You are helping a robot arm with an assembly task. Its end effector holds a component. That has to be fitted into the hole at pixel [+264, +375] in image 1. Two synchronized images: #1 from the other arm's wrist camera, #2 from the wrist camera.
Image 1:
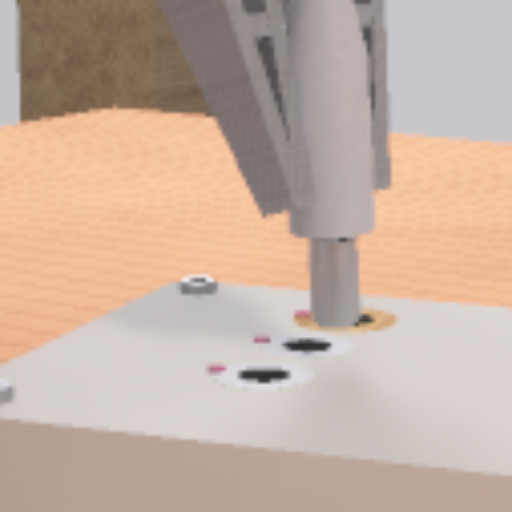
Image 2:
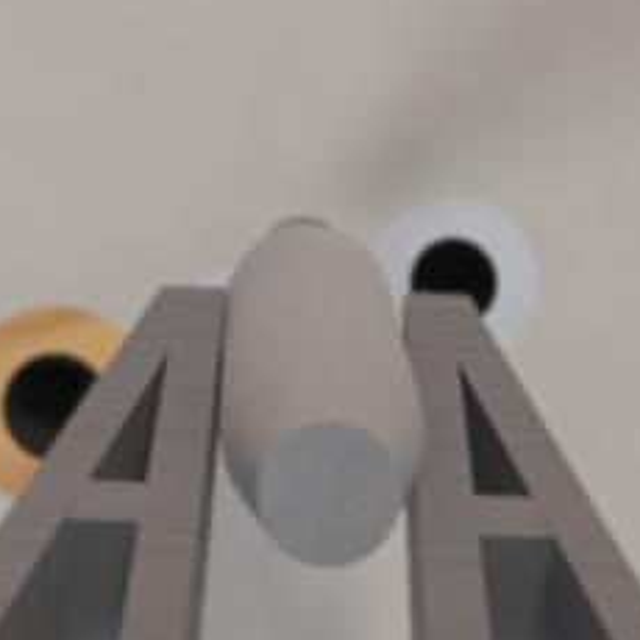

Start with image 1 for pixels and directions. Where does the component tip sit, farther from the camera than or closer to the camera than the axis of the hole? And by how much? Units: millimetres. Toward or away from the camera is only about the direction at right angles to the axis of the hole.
6.1 mm farther

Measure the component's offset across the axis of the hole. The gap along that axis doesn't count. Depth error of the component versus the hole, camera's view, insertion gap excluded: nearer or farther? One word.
farther

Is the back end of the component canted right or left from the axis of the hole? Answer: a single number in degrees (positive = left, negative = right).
3.1

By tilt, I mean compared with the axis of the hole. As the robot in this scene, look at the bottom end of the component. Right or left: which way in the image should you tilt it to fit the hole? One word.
left

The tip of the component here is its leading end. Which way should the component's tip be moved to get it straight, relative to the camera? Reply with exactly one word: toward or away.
toward

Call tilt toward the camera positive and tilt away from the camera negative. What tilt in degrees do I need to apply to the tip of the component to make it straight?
+1.6°

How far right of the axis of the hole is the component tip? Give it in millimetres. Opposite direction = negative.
8.0

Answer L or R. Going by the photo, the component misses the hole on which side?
R
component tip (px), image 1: [336, 324]
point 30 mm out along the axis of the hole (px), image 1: [263, 102]
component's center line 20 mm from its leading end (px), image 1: [328, 149]
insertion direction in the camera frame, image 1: [-0.01, 0.98, 0.21]
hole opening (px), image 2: [453, 281]
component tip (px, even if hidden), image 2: [301, 257]
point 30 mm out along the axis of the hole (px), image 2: [489, 442]
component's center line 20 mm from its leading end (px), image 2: [314, 361]
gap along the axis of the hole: 4.2 mm
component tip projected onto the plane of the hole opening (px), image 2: [303, 241]
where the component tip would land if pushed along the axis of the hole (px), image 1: [336, 360]

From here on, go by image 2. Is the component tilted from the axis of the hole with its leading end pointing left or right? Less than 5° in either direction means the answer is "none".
none

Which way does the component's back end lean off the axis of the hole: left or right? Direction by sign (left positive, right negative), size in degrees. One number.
-3.1
